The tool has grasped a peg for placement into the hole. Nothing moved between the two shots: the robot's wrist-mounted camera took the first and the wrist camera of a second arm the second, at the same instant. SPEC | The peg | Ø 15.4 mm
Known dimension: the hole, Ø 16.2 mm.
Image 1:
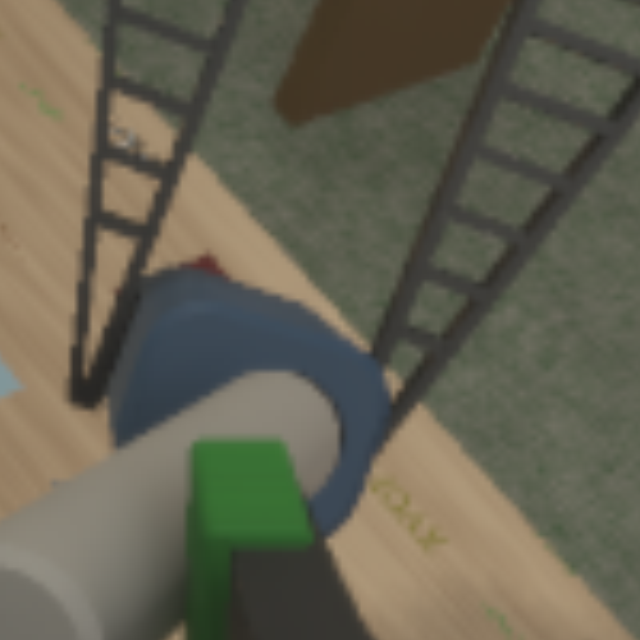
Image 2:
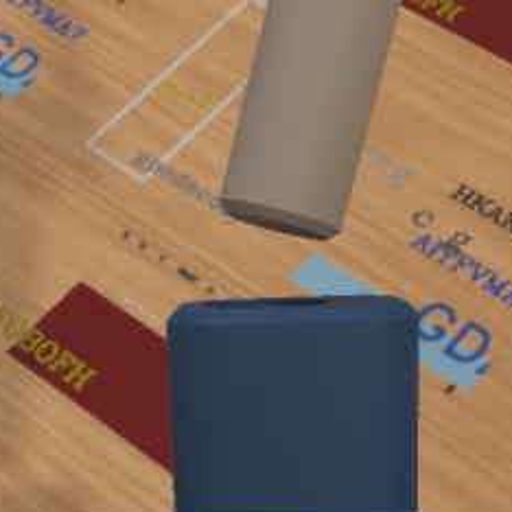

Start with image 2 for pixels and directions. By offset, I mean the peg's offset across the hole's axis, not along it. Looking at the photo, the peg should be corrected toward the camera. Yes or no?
No
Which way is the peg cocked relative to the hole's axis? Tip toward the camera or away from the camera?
Toward
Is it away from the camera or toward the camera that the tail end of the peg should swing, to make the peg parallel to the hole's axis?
Toward
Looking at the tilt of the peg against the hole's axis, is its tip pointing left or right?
Left
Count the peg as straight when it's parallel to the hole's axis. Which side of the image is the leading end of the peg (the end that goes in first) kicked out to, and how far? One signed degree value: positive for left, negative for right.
16°
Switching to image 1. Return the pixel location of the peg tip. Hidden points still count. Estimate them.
(274, 436)
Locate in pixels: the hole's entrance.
(276, 437)
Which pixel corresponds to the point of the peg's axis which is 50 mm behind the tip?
(165, 521)
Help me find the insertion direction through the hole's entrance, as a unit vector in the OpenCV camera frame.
[0.00, -0.19, 0.98]
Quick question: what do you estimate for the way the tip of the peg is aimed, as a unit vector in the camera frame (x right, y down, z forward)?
[0.29, -0.19, 0.94]
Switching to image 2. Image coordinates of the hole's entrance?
(264, 303)
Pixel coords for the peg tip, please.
(276, 226)
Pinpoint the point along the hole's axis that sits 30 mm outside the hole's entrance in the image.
(259, 48)
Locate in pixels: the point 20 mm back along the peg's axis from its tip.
(319, 60)
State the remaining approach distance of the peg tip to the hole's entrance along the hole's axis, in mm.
9.3 mm
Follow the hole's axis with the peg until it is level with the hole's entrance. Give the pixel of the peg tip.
(278, 303)
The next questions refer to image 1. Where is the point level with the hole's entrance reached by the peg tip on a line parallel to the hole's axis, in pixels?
(266, 423)
